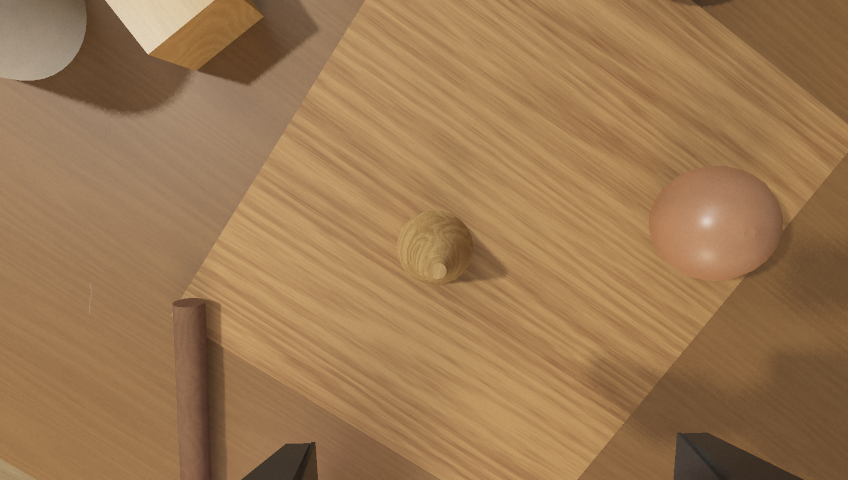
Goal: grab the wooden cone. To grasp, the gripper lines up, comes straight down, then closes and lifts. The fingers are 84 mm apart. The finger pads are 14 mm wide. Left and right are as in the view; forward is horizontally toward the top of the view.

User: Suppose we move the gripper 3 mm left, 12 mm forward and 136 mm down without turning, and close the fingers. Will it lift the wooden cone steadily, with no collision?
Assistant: Yes
